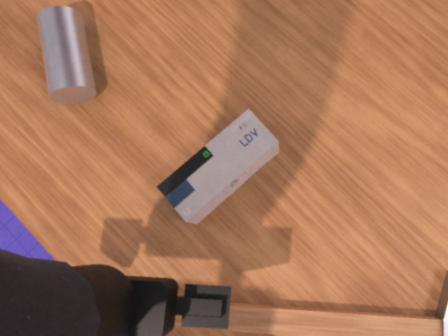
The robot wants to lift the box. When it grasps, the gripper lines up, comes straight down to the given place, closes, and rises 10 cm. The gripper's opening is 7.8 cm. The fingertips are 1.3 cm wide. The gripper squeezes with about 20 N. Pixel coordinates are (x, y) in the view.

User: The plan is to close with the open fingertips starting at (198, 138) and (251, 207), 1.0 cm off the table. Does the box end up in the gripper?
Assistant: Yes.
